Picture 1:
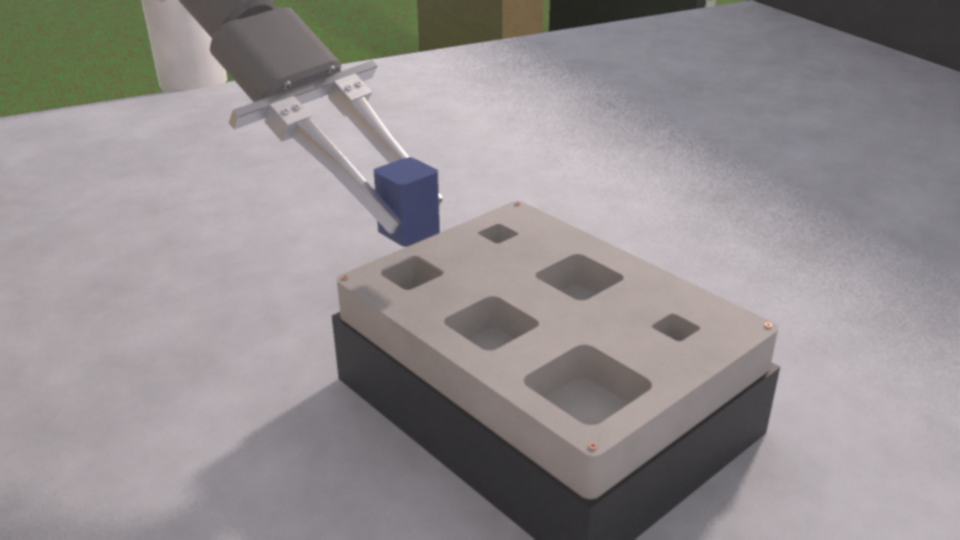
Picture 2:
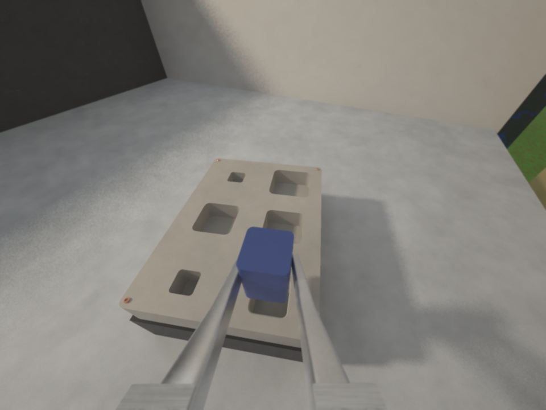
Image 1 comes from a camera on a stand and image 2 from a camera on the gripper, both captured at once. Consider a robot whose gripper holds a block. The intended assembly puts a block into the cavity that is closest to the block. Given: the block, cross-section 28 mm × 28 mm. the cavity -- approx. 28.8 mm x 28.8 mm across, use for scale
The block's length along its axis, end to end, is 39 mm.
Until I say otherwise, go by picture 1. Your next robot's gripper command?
It's lined up and straight, so push it straight in.
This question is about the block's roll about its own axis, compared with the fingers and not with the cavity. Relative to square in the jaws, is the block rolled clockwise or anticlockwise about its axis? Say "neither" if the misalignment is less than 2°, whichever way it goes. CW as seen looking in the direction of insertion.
clockwise
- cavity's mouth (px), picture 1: (411, 272)
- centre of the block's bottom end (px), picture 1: (408, 231)
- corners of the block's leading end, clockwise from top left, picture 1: (375, 230), (413, 215), (442, 232), (404, 248)
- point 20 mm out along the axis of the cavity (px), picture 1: (409, 243)
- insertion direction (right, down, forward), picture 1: [0.01, 0.85, 0.52]
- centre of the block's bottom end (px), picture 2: (269, 279)
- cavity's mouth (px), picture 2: (270, 295)
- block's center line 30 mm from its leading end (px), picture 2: (267, 257)
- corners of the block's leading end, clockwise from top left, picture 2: (254, 258), (291, 264), (286, 304), (243, 297)
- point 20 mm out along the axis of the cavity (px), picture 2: (269, 284)
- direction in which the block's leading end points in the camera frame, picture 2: [0.00, 0.69, 0.72]
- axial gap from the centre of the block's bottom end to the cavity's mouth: 27.9 mm
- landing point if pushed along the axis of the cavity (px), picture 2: (270, 295)
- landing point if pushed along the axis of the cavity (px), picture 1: (411, 272)
